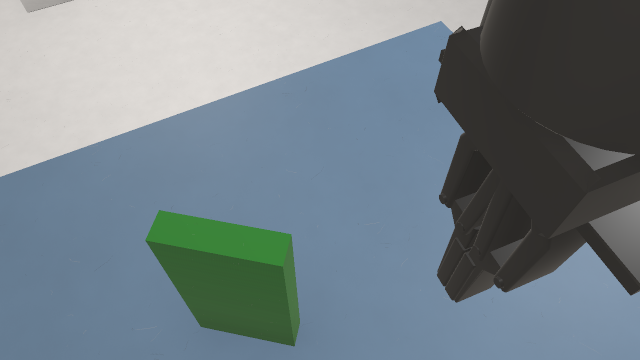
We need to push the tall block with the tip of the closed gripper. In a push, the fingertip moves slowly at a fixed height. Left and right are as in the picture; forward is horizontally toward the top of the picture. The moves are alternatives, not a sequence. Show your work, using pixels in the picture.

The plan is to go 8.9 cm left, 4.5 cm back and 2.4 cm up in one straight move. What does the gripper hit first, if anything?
Path of the gripper's tip: (464, 279) to (284, 357)
Height above the table: 9.4 cm to 11.8 cm
Nothing is in the way.
Answer: Nothing

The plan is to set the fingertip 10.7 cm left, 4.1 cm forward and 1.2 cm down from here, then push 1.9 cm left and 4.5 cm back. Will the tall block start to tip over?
Center of mass: (237, 289)
Path: (263, 220) to (221, 295)
The push is 8.3 cm up, and the edge of the base is 1.0 cm past the center of mass.
Tipping takes table friction over about 0.1, and most tables have more.
Answer: Yes

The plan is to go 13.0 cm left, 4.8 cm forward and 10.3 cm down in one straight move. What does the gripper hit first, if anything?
Path of the gripper's tip: (464, 279) to (244, 272)
Height above the table: 9.4 cm to -0.8 cm
After 10.9 cm, a finger hits the tall block at (294, 273).
Answer: The tall block
